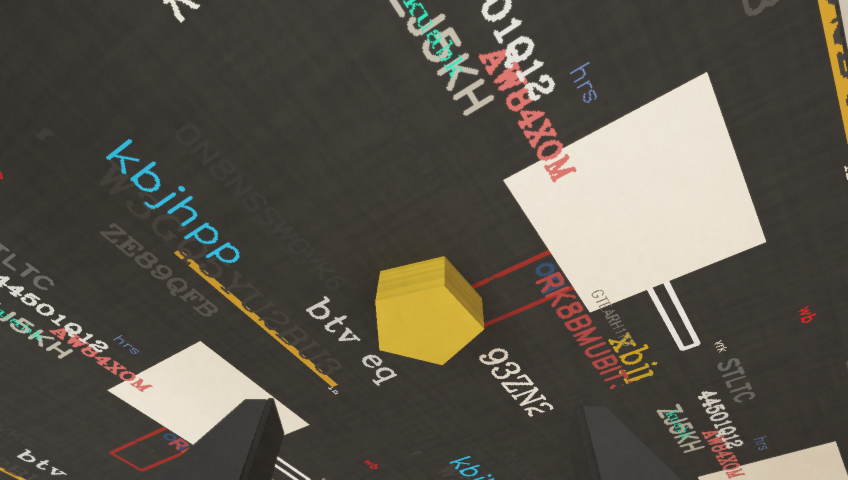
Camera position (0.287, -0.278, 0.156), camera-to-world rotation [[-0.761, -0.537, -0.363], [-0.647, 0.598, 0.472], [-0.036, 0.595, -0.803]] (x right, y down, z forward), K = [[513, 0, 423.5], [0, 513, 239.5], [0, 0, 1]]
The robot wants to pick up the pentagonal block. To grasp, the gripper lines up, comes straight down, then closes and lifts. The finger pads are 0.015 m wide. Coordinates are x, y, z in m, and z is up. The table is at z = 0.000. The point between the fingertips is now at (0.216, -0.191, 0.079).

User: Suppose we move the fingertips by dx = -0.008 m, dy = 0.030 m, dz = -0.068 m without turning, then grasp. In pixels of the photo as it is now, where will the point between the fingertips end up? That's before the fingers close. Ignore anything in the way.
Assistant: (397, 307)

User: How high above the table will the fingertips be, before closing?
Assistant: 0.011 m

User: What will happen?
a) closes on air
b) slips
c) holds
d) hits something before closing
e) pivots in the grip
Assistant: c

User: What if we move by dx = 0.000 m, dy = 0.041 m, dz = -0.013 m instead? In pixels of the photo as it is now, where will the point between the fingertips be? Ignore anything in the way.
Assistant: (339, 438)

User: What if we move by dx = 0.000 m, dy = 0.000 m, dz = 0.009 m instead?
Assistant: (422, 453)

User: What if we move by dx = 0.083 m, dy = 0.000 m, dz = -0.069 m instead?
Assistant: (221, 104)

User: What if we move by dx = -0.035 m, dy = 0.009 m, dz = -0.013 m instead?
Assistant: (492, 440)

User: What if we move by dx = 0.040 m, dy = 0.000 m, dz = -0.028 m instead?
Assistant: (313, 266)

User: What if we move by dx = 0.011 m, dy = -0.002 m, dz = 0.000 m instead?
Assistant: (392, 395)
